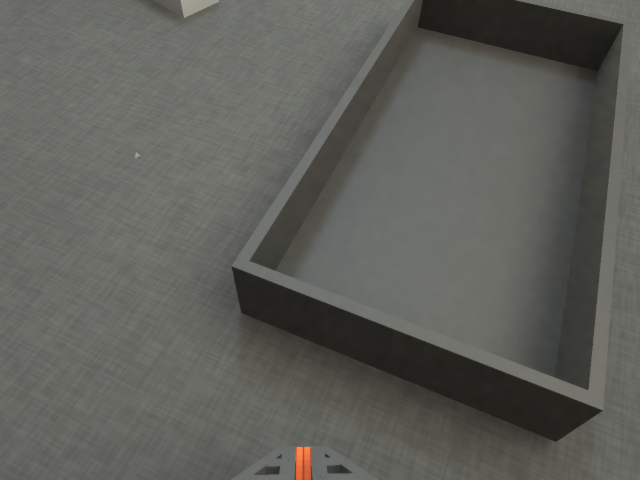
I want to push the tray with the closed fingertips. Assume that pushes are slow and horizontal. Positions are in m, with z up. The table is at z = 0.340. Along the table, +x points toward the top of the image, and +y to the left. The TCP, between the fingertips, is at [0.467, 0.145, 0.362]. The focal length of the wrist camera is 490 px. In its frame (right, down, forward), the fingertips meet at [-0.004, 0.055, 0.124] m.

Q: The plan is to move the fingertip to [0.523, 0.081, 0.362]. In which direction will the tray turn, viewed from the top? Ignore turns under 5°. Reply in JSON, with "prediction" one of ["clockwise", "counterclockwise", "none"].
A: {"prediction": "counterclockwise"}
